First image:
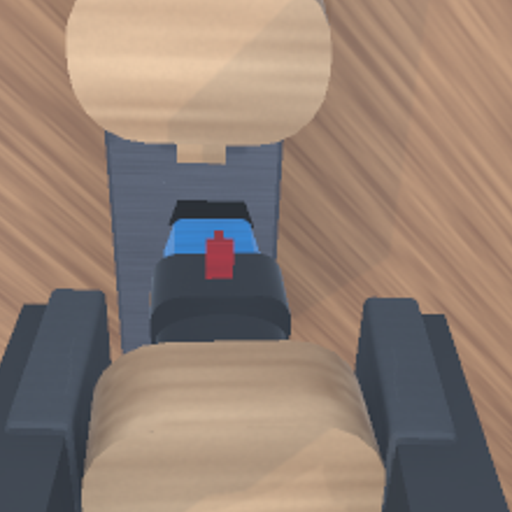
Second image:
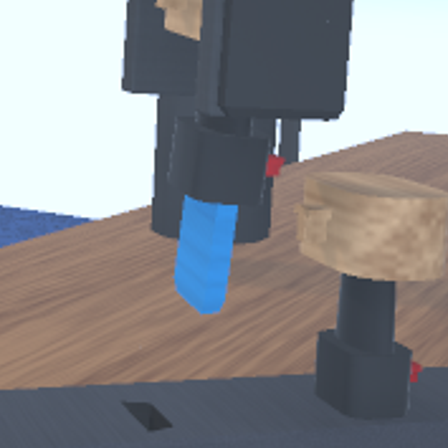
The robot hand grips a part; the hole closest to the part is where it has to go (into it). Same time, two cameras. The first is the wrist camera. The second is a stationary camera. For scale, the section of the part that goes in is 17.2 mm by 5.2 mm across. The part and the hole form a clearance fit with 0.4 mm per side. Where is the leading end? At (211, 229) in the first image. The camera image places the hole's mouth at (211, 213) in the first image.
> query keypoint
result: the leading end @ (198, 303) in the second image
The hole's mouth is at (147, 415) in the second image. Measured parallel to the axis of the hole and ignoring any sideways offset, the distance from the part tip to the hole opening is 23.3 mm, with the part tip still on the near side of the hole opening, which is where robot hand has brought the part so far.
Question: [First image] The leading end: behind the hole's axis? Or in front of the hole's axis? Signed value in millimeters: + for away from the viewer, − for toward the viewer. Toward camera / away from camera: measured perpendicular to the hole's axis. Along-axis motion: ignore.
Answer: -9.4
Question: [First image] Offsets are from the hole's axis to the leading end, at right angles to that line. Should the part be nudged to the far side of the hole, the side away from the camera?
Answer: Yes
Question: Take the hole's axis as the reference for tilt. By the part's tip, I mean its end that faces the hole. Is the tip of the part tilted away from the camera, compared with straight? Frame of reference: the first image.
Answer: Yes
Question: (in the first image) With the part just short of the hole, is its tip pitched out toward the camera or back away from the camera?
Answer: Back away from the camera
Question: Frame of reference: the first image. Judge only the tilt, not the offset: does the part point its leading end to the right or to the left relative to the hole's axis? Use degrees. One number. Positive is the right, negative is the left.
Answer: -4.2
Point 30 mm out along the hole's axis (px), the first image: (205, 292)
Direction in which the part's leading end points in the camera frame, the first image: [-0.07, -0.58, 0.81]
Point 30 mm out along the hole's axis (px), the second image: (155, 270)
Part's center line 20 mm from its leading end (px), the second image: (211, 207)
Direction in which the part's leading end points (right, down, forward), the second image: [-0.12, 0.98, 0.16]
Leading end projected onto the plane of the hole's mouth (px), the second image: (192, 414)
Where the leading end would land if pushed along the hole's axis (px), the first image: (215, 173)
